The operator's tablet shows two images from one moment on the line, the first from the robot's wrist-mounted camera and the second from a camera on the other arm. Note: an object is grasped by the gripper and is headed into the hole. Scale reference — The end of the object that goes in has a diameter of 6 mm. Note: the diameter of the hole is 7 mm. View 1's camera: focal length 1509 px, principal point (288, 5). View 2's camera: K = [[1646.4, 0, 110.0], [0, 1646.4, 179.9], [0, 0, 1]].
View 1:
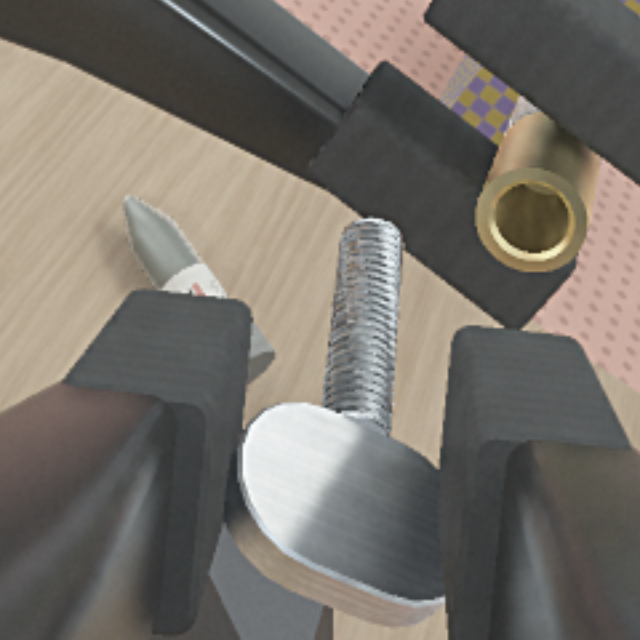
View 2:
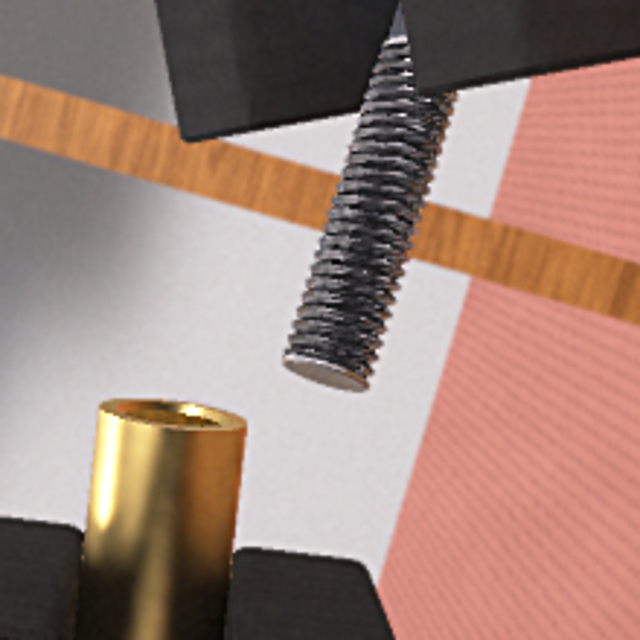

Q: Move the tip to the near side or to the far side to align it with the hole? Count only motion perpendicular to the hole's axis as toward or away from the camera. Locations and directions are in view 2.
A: Far side

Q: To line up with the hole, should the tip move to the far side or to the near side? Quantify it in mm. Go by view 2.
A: Far side, 10.3 mm

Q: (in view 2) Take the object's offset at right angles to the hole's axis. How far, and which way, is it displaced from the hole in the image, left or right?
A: 9.6 mm right

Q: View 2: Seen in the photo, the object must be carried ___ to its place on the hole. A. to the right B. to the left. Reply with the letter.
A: B

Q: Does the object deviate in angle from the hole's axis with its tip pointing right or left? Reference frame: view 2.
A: Left

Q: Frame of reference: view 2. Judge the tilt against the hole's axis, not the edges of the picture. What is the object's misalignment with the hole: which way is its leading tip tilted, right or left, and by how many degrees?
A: Left, 11 degrees

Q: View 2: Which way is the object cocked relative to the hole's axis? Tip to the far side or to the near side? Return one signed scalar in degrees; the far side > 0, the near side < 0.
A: -20

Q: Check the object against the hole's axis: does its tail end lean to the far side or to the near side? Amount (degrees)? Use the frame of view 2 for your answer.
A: Far side, 20 deg

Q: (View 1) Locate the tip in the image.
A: (371, 239)

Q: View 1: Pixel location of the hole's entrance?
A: (531, 220)

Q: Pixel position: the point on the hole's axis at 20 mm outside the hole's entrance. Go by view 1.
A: (503, 313)

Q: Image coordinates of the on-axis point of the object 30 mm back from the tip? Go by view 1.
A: (347, 515)

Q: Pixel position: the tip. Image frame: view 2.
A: (324, 377)

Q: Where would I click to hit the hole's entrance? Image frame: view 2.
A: (173, 413)

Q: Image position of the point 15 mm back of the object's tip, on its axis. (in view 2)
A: (391, 160)

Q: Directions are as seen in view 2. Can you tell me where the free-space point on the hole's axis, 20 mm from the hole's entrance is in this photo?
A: (204, 128)

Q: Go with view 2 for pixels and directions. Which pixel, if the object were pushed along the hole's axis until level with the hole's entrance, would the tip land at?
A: (314, 462)

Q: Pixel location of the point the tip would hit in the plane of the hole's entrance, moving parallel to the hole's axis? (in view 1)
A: (383, 217)

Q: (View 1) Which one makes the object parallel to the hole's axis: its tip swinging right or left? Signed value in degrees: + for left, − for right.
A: -14

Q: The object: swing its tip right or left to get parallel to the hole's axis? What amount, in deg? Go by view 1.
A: Right, 14 deg
